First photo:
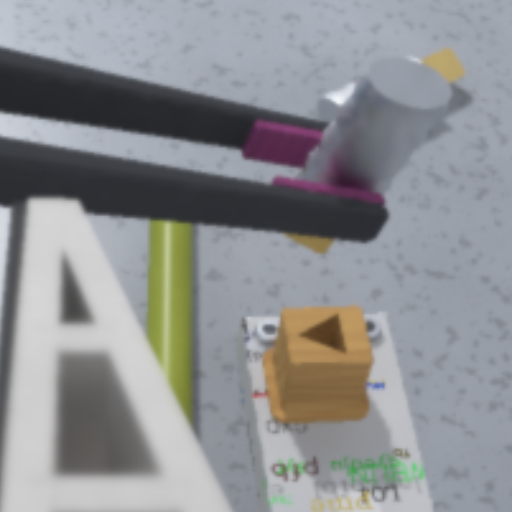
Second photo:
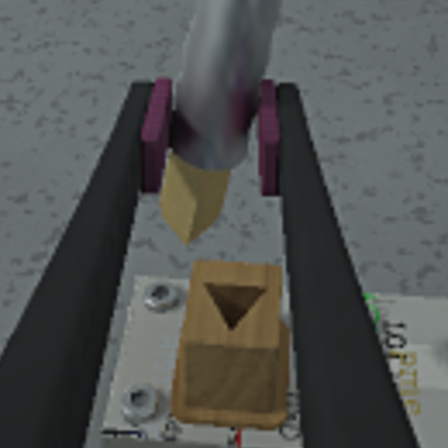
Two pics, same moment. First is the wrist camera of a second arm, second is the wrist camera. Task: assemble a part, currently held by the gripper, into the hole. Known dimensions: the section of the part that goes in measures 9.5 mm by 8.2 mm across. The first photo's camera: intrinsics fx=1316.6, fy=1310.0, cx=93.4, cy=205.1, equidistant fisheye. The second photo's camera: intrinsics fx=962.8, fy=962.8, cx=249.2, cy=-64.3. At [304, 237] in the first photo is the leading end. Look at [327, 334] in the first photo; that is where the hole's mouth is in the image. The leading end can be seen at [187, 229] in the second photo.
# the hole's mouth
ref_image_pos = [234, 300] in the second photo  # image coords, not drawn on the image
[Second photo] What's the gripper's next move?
Tilt the part's tail end 11° to the left and 12° toward the viewer, pivoting on its leading end. Twist it 4° clockwise, as seen from its tail end. Move the part 7 mm to the right and 6 mm away from the viewer. Then push it straight in.
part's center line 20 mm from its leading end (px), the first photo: [346, 177]
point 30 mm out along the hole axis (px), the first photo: [351, 231]
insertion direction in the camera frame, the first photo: [-0.02, 0.72, 0.70]
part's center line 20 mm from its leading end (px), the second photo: [214, 108]
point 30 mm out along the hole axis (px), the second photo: [237, 157]
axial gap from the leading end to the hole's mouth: 22 mm
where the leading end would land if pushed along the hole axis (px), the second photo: [187, 331]
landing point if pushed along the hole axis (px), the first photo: [289, 309]
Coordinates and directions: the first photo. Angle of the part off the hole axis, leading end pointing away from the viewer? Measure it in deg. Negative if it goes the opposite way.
5
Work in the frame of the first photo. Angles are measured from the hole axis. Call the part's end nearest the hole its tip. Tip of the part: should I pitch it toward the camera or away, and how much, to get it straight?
Toward, 5°
